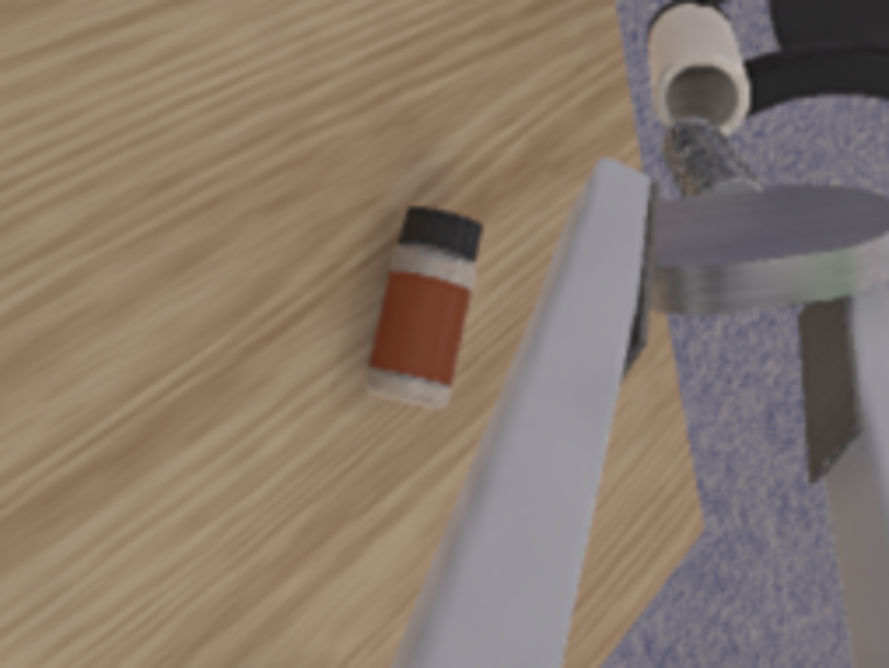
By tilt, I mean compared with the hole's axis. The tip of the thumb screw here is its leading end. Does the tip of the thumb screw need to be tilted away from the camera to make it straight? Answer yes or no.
no

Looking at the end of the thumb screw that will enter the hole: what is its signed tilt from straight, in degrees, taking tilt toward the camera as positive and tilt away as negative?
-8°

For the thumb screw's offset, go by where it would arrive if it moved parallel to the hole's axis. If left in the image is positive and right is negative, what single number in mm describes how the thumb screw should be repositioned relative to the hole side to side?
-2.6 mm

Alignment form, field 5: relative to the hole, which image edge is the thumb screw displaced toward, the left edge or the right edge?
Left edge

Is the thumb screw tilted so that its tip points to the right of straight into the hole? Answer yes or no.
no

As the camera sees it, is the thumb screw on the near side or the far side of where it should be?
the far side
